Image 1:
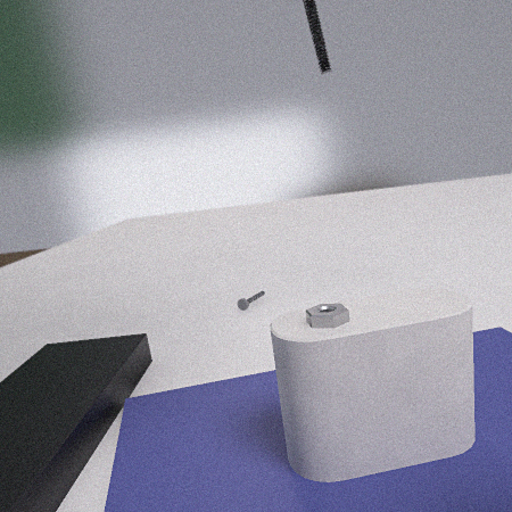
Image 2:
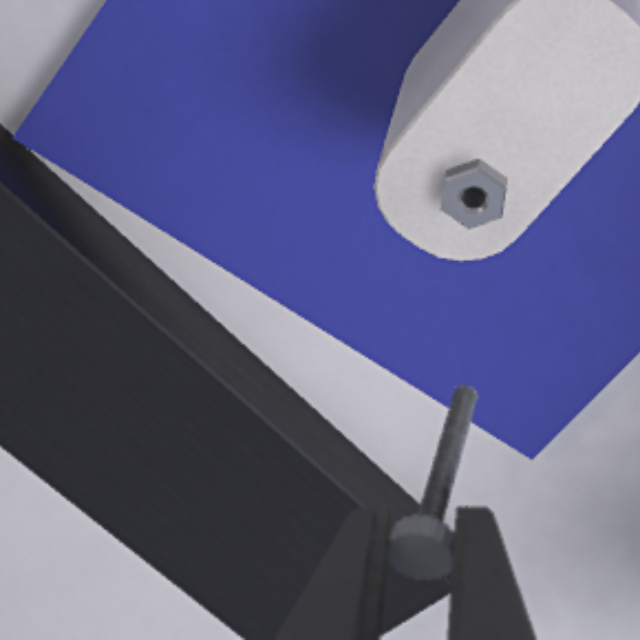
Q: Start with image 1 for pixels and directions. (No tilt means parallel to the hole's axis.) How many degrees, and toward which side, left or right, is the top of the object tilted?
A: 9 degrees, left
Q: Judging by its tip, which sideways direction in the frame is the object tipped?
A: Right
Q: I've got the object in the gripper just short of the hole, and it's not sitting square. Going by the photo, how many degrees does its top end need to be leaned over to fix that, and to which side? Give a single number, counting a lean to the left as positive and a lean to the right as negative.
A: -9°
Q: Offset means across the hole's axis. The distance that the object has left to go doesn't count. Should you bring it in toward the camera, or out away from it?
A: In toward the camera
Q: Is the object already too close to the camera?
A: No
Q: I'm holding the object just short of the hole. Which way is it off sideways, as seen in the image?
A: Right.
